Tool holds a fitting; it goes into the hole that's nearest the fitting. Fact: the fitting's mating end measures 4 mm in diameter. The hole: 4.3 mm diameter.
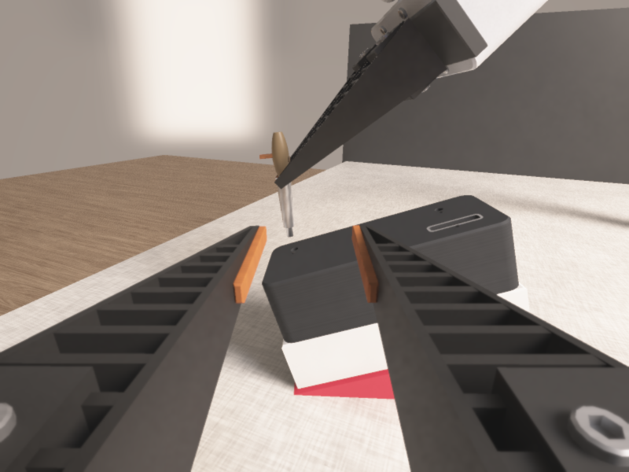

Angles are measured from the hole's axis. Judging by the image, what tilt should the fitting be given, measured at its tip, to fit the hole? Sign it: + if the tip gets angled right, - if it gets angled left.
11.6°
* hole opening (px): x=294, y=249
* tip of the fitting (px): x=290, y=236
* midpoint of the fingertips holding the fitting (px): x=278, y=182
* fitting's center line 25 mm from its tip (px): x=285, y=194
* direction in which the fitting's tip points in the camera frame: [0.10, 0.95, 0.31]
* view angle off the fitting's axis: 71.8°
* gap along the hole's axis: 8.0 mm
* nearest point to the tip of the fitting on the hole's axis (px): x=290, y=237
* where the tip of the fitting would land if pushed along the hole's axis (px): x=294, y=248
